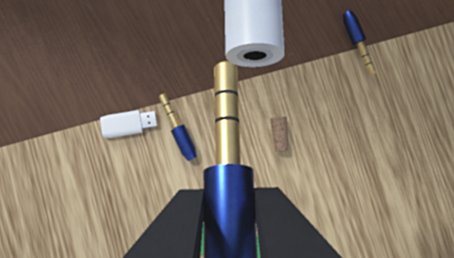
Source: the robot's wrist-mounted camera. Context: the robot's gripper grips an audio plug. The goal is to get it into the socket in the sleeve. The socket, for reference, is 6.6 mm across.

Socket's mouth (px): (255, 55)
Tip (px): (225, 65)
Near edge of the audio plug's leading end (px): (225, 61)
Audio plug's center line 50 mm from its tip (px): (230, 255)
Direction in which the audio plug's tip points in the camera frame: [-0.04, -0.92, 0.38]
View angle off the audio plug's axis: 60 degrees
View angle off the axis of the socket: 66 degrees
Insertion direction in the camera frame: [-0.03, -0.96, 0.26]
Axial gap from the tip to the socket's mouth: 2.7 mm
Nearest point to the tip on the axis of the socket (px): (255, 64)
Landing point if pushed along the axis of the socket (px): (225, 56)
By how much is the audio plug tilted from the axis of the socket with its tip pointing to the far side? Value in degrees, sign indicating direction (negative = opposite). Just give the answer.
7
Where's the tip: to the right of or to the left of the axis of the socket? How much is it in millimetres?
Left, 8.2 mm
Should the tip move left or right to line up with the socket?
Right
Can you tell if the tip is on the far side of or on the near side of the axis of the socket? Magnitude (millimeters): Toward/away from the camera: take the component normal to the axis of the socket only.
Near side, 0.3 mm
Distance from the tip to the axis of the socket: 8.2 mm
